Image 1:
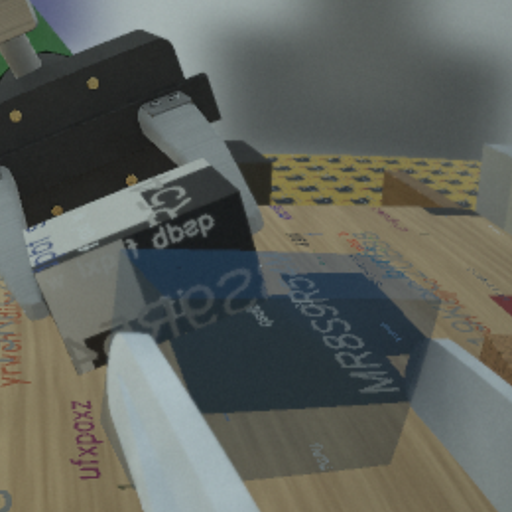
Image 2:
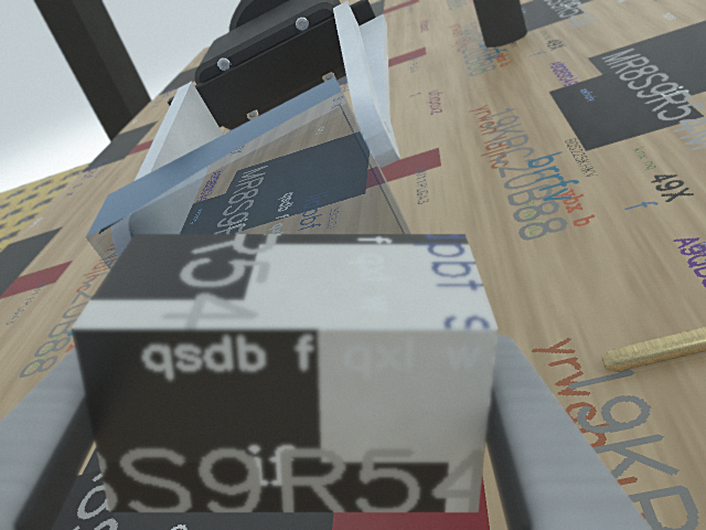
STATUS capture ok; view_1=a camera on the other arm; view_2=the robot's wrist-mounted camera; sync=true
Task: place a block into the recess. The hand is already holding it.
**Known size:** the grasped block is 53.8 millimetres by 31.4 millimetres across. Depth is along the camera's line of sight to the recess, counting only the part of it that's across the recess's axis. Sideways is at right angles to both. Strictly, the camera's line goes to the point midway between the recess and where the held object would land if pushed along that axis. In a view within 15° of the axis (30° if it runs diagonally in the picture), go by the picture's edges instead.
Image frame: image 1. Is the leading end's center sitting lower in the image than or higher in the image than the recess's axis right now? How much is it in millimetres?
6.5 mm lower

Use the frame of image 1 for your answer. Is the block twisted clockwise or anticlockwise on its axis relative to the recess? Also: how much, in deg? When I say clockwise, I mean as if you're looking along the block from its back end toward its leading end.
25.9 degrees clockwise

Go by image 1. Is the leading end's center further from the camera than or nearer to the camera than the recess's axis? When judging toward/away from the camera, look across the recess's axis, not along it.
Nearer

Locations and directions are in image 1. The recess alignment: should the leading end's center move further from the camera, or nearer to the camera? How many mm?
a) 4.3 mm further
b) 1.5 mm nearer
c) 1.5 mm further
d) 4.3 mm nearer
a

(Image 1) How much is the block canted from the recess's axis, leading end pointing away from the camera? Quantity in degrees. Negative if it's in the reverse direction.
-2.1

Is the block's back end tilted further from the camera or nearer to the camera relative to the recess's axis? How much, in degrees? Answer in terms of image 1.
2.1 degrees further

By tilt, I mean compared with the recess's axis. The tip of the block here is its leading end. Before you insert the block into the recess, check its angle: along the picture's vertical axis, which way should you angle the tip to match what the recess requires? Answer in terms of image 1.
Up

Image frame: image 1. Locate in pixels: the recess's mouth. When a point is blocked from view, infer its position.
[243, 336]

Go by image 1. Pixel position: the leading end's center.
[157, 286]

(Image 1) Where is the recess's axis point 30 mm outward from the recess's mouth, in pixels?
[190, 283]

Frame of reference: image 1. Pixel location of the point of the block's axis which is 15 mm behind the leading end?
[143, 262]

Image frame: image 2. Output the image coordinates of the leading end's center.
[303, 316]

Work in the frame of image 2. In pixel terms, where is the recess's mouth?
[259, 245]

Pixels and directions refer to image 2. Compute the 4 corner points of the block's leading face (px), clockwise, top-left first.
[134, 233], [465, 233], [452, 390], [158, 390]

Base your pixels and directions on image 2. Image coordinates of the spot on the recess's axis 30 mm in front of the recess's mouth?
[258, 319]

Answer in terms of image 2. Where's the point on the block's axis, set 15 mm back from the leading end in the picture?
[296, 366]

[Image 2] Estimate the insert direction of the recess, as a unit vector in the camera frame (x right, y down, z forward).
[-0.11, -0.45, 0.88]

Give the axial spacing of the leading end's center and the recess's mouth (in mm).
32.5

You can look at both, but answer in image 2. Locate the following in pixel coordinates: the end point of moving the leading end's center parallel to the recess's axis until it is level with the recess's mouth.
[295, 237]

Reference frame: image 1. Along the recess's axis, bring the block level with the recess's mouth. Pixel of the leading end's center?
[210, 346]

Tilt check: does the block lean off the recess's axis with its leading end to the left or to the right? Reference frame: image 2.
Right
